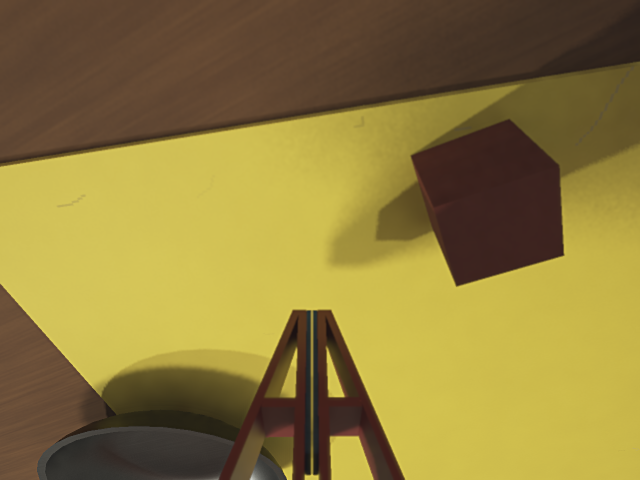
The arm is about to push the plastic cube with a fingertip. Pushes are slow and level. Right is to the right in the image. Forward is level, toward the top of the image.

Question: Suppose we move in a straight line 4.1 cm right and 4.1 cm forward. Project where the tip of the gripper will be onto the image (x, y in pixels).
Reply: [503, 190]

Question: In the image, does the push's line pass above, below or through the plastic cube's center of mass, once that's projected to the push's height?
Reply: Above it

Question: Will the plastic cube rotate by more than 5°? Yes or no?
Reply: Yes
